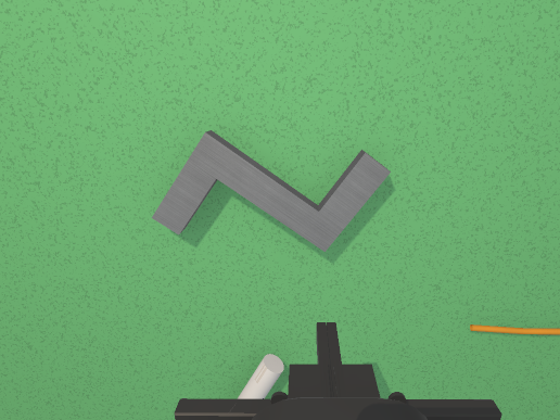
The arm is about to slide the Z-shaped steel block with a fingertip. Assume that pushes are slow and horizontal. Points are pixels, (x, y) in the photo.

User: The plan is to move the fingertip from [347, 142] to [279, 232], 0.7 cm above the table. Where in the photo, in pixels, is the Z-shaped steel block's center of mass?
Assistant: [269, 192]

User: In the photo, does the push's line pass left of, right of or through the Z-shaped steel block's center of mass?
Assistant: Right of it

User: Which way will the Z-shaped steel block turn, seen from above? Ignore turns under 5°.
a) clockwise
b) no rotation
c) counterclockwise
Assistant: a
